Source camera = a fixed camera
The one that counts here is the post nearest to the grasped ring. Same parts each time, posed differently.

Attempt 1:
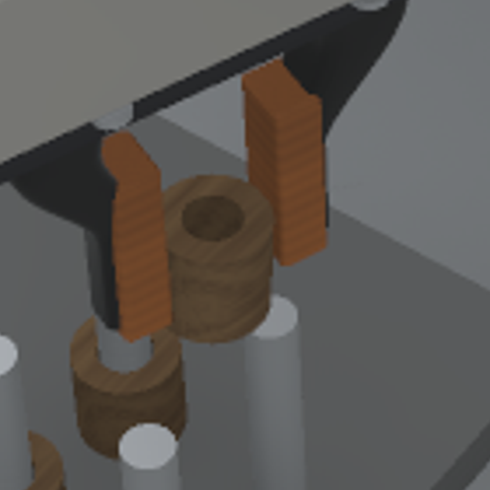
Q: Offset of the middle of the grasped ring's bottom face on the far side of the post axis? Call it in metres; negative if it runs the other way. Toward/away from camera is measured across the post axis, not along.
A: -0.0024
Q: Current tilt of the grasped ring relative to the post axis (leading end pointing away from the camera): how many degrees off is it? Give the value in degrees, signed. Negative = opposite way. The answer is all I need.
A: -2.0
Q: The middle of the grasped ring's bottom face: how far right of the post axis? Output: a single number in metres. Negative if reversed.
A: -0.0072
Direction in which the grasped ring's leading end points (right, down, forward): [-0.05, 0.71, 0.71]

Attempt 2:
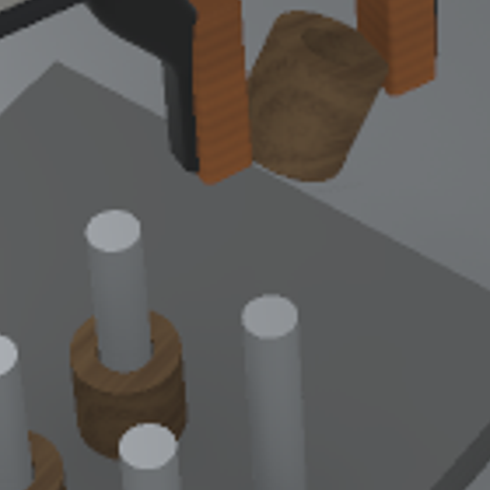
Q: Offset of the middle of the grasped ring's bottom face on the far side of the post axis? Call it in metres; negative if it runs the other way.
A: 0.0028
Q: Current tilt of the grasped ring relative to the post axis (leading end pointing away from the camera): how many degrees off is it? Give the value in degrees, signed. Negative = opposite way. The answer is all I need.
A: -16.9
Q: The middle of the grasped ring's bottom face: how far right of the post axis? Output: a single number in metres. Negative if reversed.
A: 0.0028
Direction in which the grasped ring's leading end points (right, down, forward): [-0.40, 0.80, 0.44]

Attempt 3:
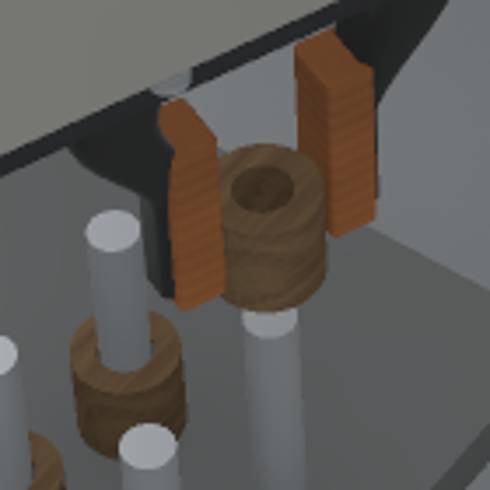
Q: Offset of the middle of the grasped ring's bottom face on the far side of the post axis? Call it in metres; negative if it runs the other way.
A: 0.0000
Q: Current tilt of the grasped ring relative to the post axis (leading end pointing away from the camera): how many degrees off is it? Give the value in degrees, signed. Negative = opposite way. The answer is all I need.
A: 0.0
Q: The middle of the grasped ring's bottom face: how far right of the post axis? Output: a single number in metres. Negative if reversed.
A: 0.0000
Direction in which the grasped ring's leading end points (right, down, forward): [0.01, 0.68, 0.74]
